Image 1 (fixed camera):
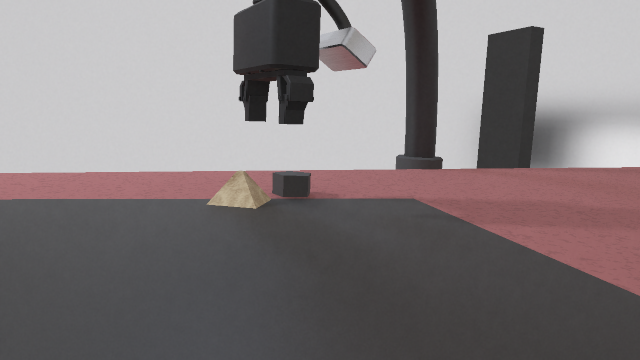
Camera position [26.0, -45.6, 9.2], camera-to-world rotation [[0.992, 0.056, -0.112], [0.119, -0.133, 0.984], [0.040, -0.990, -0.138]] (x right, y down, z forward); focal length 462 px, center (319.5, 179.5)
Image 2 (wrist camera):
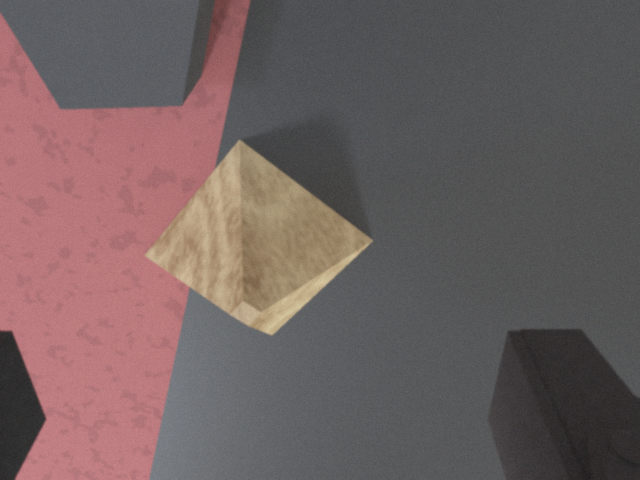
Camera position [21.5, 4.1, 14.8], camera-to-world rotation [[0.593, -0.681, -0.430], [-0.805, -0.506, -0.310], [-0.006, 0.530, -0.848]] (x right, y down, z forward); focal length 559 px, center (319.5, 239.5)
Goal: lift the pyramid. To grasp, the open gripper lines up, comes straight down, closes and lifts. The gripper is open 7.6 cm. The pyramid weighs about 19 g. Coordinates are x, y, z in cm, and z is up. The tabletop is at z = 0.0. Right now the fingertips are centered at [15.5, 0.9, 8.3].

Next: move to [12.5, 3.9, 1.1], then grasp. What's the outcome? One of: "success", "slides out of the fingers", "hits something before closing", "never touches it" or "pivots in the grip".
hits something before closing
